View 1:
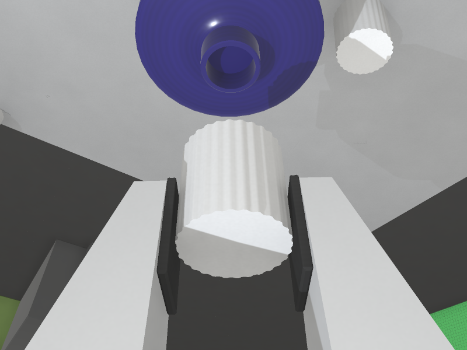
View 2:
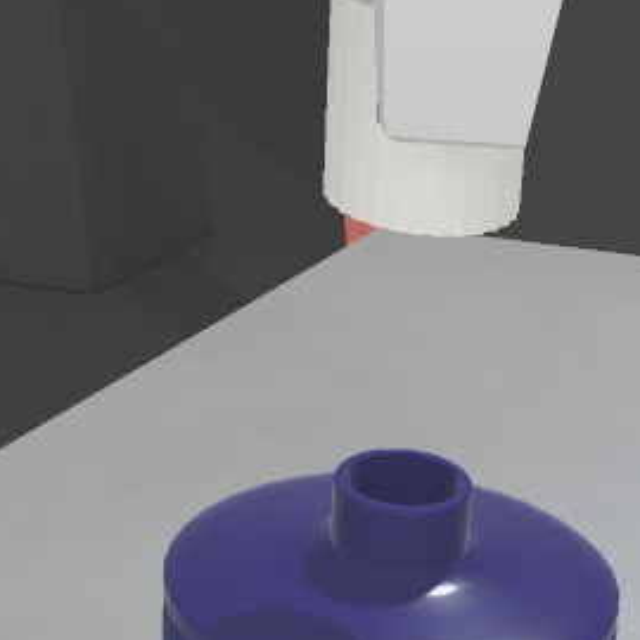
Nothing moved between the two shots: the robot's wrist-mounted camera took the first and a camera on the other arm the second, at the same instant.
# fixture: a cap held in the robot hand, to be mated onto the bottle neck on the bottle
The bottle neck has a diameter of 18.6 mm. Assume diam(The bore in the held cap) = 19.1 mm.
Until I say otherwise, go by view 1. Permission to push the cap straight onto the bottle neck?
Yes. It's lined up and straight, so push it straight on.
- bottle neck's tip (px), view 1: (230, 68)
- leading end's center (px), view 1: (232, 157)
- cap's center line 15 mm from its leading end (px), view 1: (233, 204)
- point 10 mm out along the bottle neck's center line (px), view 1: (231, 87)
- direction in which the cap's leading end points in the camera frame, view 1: [-0.02, -0.72, 0.70]
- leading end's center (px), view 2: (422, 199)
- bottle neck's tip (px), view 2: (403, 478)
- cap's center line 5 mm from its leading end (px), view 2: (424, 161)
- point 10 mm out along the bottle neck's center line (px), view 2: (408, 412)
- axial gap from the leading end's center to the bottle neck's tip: 39.7 mm
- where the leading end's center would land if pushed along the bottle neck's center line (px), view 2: (403, 478)
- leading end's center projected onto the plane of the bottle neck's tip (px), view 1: (230, 68)
